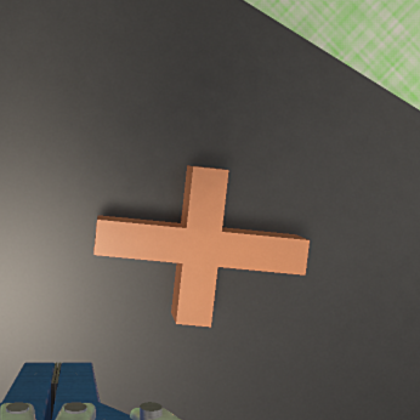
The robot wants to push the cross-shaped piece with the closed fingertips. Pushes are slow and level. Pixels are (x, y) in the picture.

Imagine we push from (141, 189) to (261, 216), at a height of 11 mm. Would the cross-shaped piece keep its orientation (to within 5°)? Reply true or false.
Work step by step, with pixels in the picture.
In the picture, it goes mostly right.
The center of mass is at (198, 244).
The push's line passes above the center of mass.
Pushing right, above the center of mass, turns it clockwise.
Answer: false
